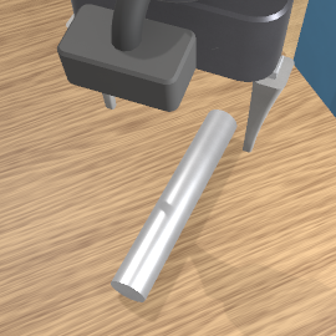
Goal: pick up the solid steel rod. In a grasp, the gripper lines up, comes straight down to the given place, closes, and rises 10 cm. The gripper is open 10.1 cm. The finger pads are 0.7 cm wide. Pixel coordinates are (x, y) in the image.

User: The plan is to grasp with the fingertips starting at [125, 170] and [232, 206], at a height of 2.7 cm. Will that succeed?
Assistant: No
